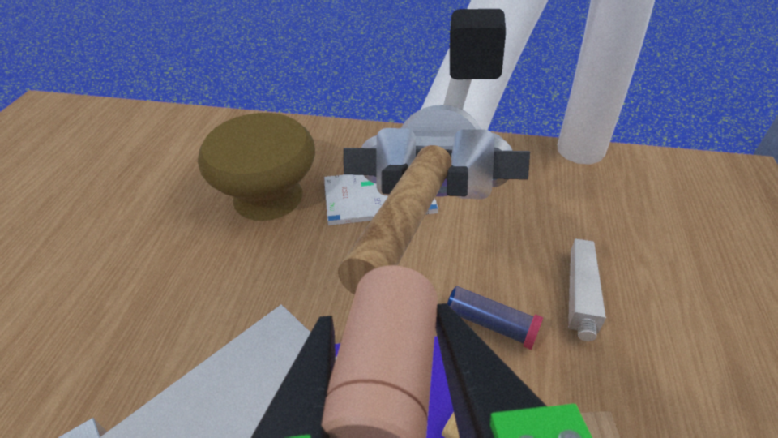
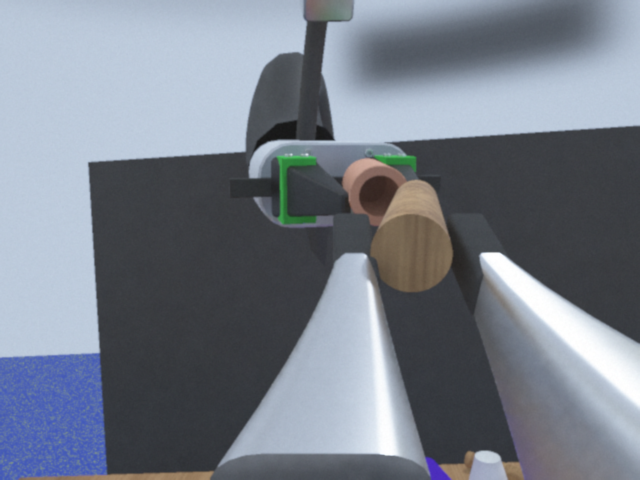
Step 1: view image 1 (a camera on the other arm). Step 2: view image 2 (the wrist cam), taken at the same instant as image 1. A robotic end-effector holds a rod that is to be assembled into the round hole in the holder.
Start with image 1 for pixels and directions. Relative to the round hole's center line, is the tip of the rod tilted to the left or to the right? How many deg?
Left, 12 degrees
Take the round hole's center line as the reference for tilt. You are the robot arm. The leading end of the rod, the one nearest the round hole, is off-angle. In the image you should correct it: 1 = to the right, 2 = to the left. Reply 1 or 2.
1
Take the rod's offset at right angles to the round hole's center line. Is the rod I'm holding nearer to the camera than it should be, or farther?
It's farther than it should be.
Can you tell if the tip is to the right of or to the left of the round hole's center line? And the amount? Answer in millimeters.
Left, 11.8 mm
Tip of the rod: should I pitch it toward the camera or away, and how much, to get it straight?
Toward, 4°
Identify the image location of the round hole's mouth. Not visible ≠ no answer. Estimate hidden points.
(396, 297)
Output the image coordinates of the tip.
(361, 278)
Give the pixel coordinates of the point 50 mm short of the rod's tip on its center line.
(411, 199)
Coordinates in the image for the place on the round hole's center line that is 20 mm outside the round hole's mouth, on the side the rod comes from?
(404, 256)
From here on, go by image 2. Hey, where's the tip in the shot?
(415, 201)
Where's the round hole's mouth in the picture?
(379, 196)
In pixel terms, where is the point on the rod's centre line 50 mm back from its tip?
(413, 224)
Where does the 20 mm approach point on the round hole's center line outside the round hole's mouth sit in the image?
(387, 204)
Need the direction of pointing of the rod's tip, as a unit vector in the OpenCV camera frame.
[0.21, -0.19, 0.96]
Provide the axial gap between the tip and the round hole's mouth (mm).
8.4 mm
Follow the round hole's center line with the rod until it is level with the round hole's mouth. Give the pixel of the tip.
(411, 198)
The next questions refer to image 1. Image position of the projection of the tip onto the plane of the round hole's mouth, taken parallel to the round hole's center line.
(355, 296)
